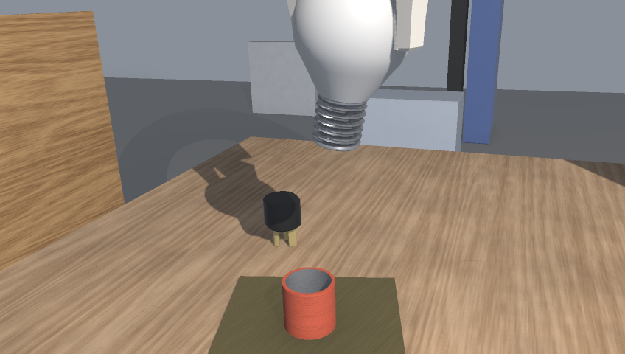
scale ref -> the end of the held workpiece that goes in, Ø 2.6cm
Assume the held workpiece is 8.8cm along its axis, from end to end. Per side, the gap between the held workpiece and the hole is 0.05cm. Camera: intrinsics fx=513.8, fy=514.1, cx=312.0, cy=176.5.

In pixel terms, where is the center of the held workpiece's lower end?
[336, 141]
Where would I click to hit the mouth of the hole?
[308, 280]
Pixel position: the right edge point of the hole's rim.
[331, 279]
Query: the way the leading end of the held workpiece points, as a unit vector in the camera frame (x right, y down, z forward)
[-0.11, 0.89, 0.45]
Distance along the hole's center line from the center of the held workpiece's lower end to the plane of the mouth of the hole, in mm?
83.2 mm
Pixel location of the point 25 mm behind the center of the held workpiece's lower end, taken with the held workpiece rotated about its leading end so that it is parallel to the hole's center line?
[335, 94]
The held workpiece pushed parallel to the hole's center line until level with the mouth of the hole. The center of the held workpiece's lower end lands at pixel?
[338, 281]
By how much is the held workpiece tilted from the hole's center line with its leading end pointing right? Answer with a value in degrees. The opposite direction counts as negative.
-8.4
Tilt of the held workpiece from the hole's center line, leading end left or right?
left
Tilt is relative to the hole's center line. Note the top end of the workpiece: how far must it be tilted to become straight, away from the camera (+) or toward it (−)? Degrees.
7.5°
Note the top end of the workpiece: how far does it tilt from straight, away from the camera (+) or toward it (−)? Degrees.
-7.5°
